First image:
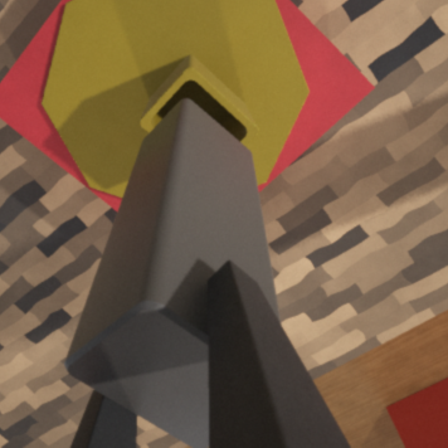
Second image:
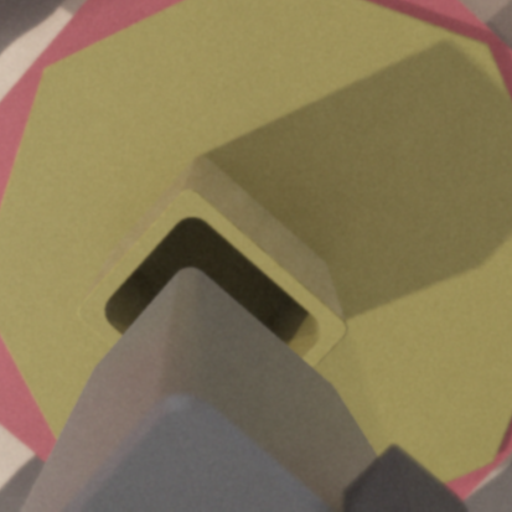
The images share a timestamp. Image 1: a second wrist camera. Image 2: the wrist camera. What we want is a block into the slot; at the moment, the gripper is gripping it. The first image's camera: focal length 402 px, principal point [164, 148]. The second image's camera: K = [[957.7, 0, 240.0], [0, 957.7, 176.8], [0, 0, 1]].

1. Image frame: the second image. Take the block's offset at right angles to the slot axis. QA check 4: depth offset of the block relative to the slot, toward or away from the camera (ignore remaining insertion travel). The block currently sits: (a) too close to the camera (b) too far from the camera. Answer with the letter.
b
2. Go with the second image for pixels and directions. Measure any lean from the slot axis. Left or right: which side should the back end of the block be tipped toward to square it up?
Left
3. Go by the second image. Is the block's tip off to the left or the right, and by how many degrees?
The left, 2.0°
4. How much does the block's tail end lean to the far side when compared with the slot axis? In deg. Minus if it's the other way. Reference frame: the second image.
-8.6
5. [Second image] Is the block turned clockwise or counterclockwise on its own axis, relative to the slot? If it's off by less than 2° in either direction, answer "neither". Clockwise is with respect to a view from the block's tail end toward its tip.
neither
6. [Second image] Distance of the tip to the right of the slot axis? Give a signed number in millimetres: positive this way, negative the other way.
1.5
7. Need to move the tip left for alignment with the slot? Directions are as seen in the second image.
Yes
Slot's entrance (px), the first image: [198, 127]
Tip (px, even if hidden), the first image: [196, 148]
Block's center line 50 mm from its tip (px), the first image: [189, 239]
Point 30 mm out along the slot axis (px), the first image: [200, 150]
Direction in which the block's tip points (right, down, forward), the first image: [0.11, -0.46, 0.88]
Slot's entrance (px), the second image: [212, 321]
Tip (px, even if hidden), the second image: [215, 387]
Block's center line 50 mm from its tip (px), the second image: [223, 490]
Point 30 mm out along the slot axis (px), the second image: [206, 376]
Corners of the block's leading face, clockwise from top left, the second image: [189, 266], [337, 395], [240, 506], [91, 378]
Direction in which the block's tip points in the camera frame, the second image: [-0.05, -0.01, 1.00]
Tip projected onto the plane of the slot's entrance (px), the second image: [219, 326]
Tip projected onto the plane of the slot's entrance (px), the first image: [195, 124]
